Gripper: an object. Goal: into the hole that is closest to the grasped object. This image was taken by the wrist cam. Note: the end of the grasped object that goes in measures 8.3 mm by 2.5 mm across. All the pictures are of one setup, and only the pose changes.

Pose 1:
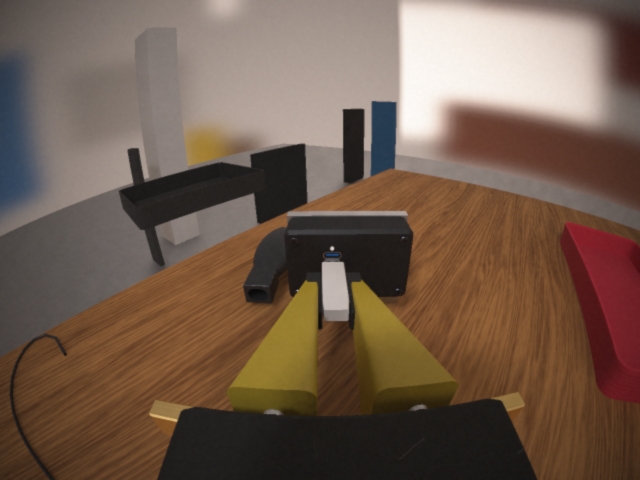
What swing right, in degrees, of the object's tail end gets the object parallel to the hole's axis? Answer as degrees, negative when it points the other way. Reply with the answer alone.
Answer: -2.1
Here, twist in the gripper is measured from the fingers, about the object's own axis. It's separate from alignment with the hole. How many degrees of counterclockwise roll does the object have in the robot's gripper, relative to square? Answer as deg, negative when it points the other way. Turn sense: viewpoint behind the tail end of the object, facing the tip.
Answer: 0.0
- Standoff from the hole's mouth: 5 mm

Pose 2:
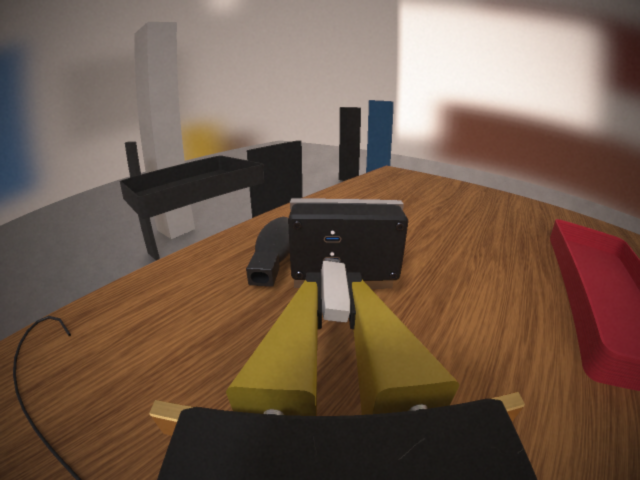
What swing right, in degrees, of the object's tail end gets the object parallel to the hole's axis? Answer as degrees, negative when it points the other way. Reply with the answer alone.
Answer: -1.6
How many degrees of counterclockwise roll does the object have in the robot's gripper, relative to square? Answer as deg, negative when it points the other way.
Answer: -9.5
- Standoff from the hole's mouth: 19 mm

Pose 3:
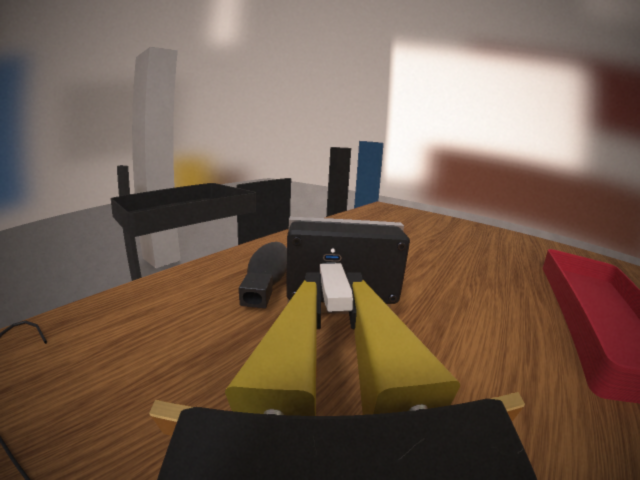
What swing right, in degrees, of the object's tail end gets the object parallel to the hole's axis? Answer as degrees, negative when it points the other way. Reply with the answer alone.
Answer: -3.8
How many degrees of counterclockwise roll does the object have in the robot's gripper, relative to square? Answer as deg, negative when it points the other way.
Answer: +0.2
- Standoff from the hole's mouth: 9 mm

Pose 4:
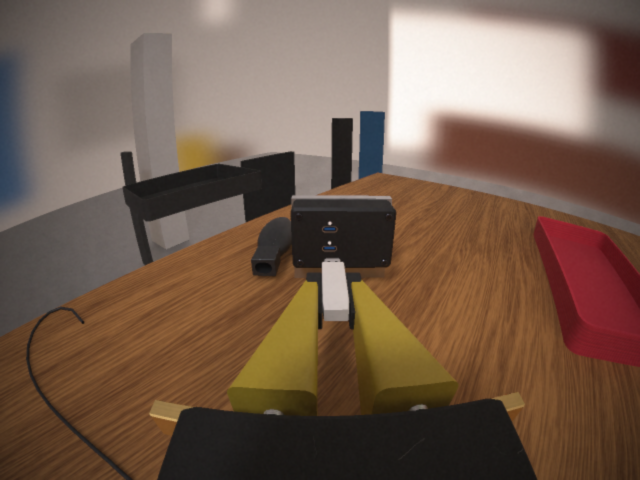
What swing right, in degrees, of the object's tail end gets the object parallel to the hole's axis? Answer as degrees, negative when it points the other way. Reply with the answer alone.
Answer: 0.0
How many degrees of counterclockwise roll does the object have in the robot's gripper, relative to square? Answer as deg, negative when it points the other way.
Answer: 0.0
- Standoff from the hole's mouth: 42 mm
